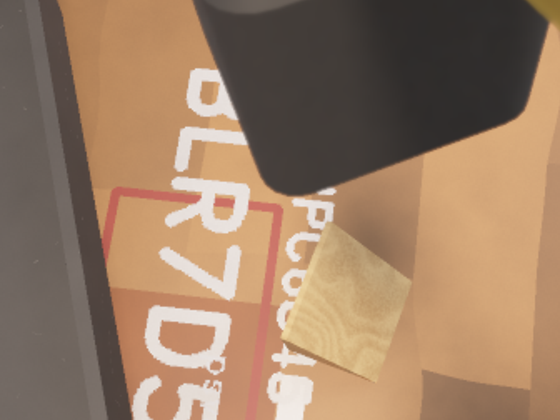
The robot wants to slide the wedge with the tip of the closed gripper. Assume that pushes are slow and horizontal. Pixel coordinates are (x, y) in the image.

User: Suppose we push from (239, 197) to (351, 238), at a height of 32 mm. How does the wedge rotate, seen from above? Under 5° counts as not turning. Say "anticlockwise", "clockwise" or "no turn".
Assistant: clockwise
